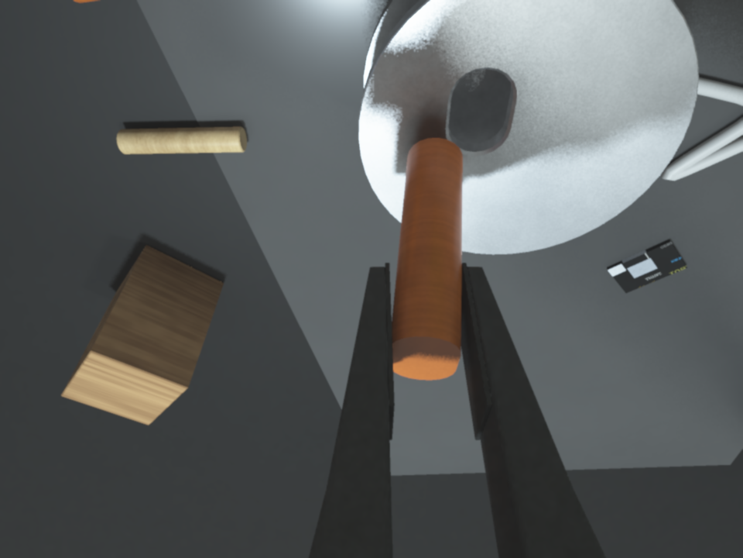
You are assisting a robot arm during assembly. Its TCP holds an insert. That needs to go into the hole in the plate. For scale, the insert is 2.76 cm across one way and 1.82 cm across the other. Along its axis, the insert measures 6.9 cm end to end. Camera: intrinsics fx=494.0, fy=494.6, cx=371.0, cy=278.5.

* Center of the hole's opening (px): [480, 114]
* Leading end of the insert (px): [433, 169]
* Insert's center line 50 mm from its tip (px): [426, 296]
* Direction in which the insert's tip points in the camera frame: [0.11, -0.84, 0.54]
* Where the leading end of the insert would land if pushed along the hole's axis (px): [432, 155]
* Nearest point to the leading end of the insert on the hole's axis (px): [482, 128]
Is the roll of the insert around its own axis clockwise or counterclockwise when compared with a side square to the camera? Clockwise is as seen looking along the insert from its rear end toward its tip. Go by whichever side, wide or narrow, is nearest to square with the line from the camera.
Clockwise
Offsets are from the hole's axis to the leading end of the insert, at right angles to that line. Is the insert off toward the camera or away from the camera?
away from the camera
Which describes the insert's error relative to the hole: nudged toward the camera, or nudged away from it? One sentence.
It's nudged away from the camera.
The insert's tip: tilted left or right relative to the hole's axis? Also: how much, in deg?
Right, 6°
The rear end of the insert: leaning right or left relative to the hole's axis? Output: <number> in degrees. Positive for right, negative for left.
-6
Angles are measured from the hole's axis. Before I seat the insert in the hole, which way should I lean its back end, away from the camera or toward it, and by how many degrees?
Toward the camera, by 9 degrees.
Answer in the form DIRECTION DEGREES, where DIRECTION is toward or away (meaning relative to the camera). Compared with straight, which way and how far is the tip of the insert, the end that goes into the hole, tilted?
toward 9
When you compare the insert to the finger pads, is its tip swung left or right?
Right
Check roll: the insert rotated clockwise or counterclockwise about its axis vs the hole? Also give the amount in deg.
Clockwise, 1°
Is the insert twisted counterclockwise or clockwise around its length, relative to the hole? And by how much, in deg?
Clockwise, 1°
